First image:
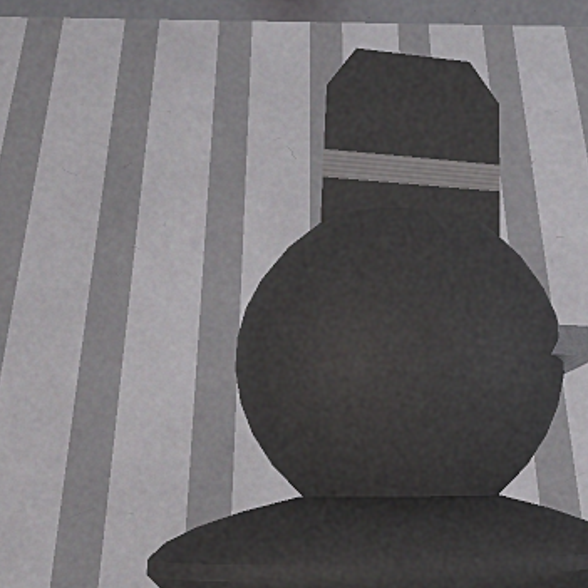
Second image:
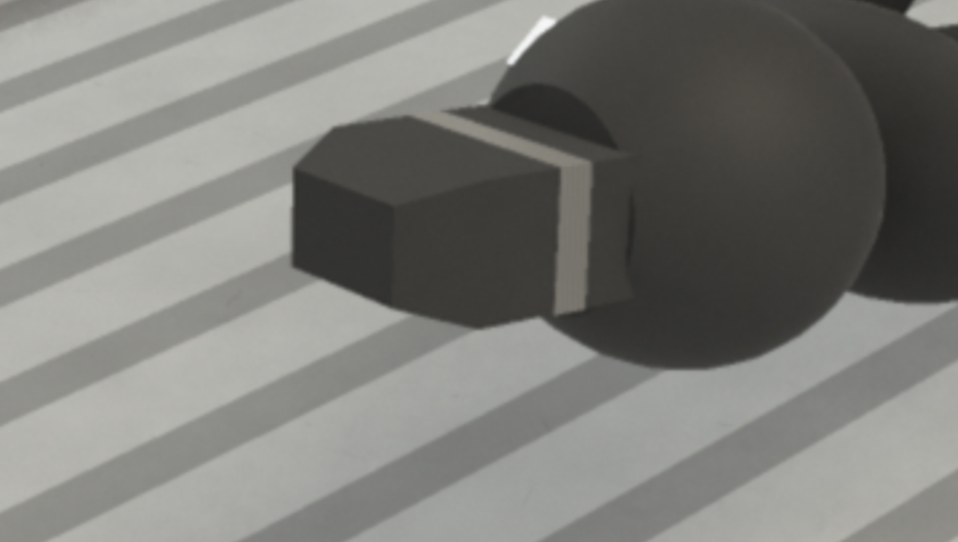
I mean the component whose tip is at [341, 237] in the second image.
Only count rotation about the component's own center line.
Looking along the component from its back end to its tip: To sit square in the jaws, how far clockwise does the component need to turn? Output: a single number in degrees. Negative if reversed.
-12
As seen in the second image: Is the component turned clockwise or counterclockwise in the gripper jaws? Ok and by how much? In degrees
Counterclockwise, 12°
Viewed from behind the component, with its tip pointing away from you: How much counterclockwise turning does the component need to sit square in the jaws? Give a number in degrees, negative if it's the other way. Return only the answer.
12
